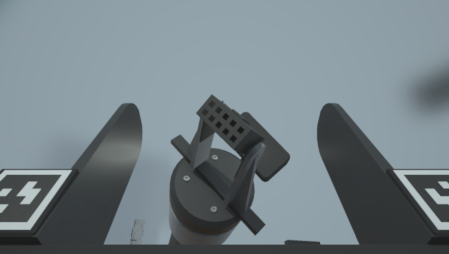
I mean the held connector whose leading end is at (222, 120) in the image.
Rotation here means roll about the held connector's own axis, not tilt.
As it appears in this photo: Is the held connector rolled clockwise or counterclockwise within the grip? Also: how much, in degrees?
1° counterclockwise
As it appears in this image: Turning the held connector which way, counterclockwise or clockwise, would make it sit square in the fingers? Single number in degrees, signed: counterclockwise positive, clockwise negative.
-1
